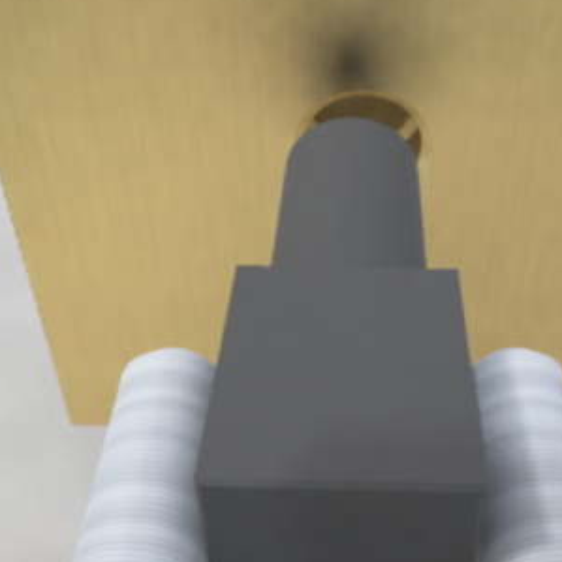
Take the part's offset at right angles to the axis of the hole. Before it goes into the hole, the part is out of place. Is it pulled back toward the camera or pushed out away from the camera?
Pulled back
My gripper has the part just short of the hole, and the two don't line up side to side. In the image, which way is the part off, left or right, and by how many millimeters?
Left, 2 mm
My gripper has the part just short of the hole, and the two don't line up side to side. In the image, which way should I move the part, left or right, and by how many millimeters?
Right, 2 mm
